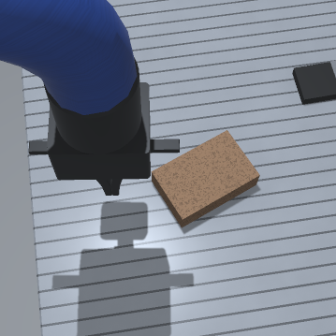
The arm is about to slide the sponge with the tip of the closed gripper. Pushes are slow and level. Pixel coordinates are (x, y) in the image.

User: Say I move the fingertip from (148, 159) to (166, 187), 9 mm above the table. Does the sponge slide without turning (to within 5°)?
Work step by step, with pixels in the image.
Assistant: In the image, it goes mostly down.
The center of mass is at (204, 178).
The push's line passes left of the center of mass.
Pushing down, left of the center of mass, turns it counterclockwise.
Answer: No.
